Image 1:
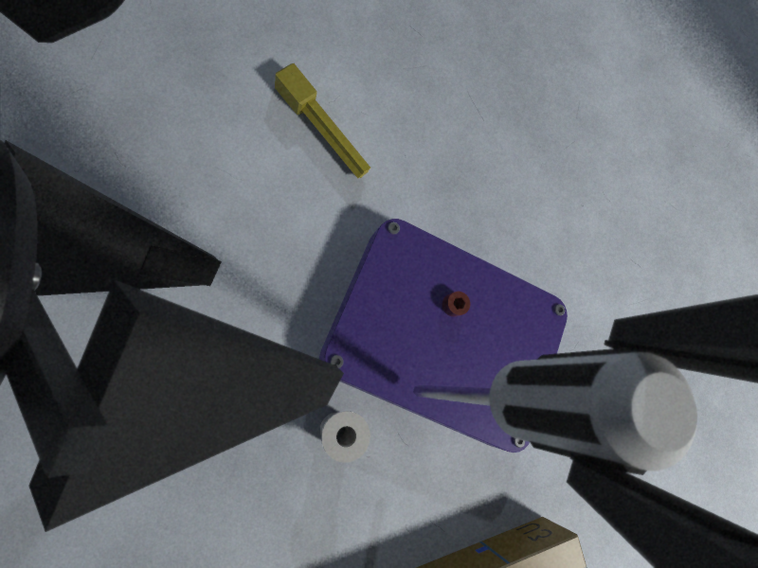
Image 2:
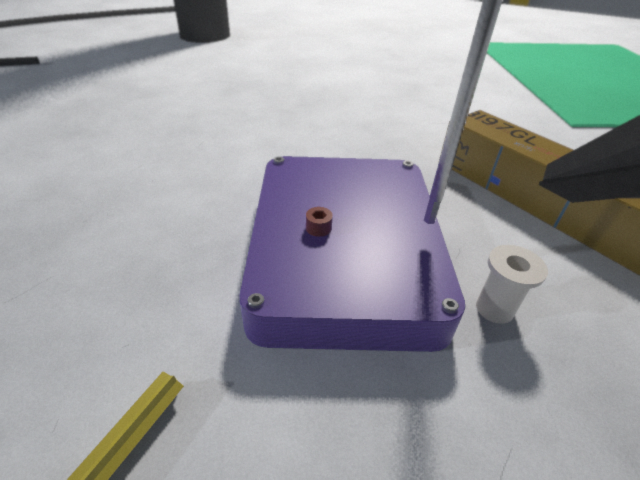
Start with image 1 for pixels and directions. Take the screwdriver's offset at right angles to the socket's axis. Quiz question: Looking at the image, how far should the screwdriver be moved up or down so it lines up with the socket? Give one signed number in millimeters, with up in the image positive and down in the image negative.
+31 mm

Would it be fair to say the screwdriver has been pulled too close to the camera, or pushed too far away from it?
pulled

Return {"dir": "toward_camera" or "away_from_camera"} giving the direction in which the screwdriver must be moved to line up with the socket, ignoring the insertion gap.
{"dir": "away_from_camera"}
